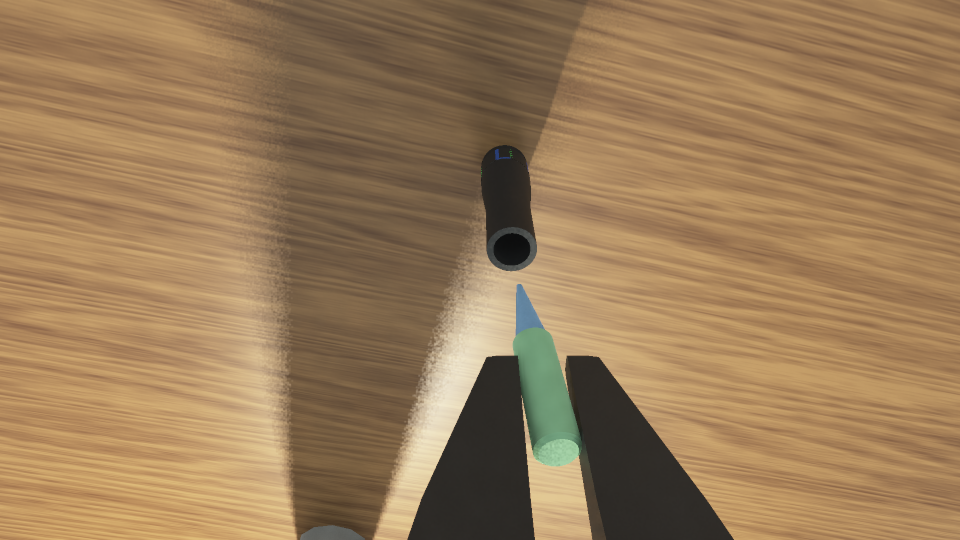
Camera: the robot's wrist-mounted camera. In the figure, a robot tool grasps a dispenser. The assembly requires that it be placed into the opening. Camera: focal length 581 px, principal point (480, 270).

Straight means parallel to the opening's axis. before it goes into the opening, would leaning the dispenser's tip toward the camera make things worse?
yes

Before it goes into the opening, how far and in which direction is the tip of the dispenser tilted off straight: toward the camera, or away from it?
2.6° toward the camera

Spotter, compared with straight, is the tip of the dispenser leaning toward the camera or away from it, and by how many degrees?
Toward the camera, 2.6°

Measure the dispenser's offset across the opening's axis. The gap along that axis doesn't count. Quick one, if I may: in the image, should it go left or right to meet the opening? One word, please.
left

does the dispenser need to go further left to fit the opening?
yes

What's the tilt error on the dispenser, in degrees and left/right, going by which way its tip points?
4.3° left

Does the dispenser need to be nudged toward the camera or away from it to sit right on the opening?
Away from it

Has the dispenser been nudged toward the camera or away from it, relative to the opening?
Toward it

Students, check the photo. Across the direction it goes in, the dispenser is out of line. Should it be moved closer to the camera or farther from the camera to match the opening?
Farther
